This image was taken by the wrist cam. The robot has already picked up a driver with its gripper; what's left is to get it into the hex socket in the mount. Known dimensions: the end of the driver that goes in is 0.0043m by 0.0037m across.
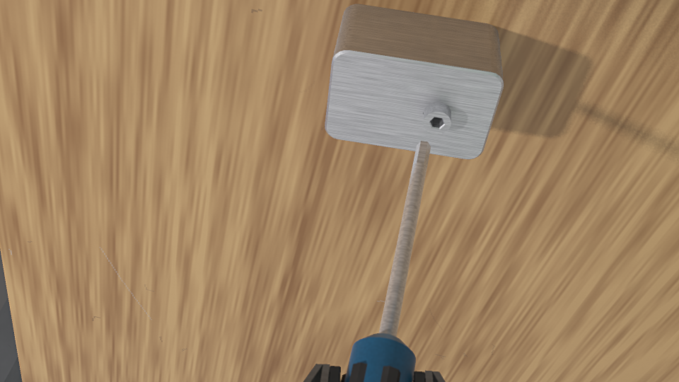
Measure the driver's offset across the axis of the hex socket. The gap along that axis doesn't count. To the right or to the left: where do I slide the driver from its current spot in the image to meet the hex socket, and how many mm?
To the right, 4 mm

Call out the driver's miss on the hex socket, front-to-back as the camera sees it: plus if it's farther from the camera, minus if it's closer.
-3 mm

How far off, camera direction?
3 mm too close to the camera.

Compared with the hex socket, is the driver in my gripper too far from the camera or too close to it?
It's too close to the camera.

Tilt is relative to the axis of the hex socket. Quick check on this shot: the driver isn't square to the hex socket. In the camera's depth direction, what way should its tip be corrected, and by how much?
Away from the camera, 4°

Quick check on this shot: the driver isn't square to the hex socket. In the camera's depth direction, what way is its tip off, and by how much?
Toward the camera, 4°

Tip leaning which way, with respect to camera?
Toward the camera.

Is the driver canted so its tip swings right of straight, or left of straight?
Right
